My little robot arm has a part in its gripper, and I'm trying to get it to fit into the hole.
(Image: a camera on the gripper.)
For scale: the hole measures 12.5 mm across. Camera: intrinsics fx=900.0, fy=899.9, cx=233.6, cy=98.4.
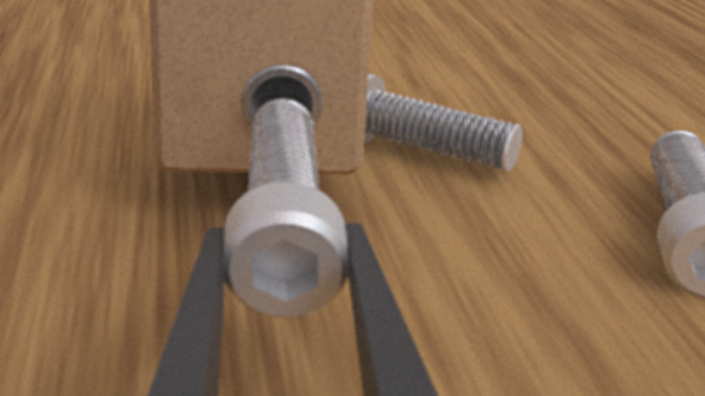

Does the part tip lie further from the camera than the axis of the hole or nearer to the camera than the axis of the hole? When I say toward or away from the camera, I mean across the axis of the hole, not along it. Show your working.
Tip at (282,125), hole at (281,104)
Gap along the axis ≈ 8.8 mm
Pushed straight in, it lands at (281,107)
Its miss has a component of 3.2 px further from the camera
Scale that way ≈ 4.57 px/mm
Offset = 3.2 / 4.57 = 0.7 mm
So: further
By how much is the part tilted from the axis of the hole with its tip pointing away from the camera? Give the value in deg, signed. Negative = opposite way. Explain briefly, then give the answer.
If it were straight, the part would be seen about 24° from end-on
It's seen about 26° from end-on
Its tail end leans 26 - 24 = 2° further from the camera, so its tip points nearer to the camera
So: -2
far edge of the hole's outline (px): (283,132)
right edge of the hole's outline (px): (312,103)
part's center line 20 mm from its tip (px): (283,176)
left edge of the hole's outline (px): (250,106)
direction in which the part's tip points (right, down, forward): [0.04, -0.41, 0.91]
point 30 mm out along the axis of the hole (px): (284,173)
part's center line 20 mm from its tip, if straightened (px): (284,173)
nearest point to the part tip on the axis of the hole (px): (282,122)
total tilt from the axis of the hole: 2°
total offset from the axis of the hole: 0.7 mm
